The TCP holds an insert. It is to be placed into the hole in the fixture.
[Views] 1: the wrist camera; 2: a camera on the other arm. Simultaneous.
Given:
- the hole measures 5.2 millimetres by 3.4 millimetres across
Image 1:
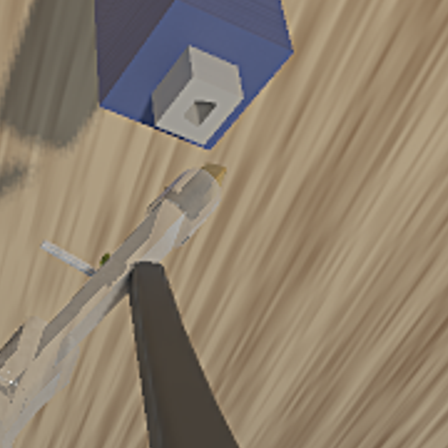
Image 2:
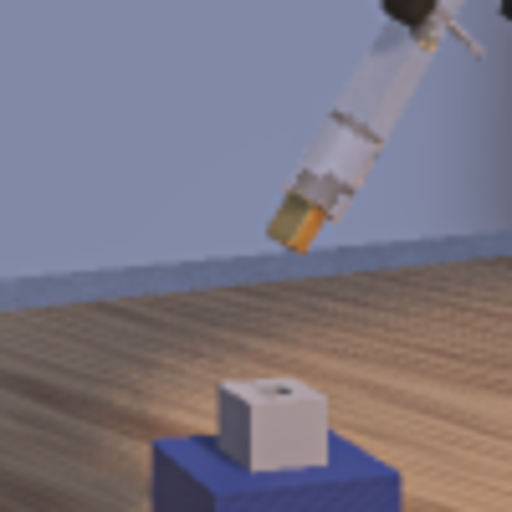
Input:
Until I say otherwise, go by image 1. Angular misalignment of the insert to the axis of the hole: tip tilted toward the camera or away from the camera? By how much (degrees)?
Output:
away, 21.8 degrees
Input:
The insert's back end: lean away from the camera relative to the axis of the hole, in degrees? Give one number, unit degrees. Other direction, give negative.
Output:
-21.8
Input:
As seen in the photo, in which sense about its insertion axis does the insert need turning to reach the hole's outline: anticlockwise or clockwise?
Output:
clockwise
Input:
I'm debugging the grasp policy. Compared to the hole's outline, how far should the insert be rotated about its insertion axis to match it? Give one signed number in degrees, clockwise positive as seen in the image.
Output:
16.8°
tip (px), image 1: (212, 176)
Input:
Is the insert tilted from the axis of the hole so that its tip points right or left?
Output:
right
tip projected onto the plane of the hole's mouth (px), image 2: (286, 393)
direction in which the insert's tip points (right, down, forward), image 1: [0.51, -0.46, 0.73]
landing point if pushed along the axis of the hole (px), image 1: (201, 100)
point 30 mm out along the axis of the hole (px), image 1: (220, 261)
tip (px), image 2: (286, 245)
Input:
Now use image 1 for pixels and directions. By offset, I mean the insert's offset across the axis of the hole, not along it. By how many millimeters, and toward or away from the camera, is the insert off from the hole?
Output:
2.1 mm toward the camera.
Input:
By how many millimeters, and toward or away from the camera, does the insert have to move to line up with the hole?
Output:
2.1 mm away from the camera.
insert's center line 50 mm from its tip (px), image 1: (22, 376)
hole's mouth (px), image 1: (198, 112)
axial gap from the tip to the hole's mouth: 1.62 cm
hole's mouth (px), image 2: (272, 390)
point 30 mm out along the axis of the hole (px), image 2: (271, 111)
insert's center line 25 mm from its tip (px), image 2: (406, 45)
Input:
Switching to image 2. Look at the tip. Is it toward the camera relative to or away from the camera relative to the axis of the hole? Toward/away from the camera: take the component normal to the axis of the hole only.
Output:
toward
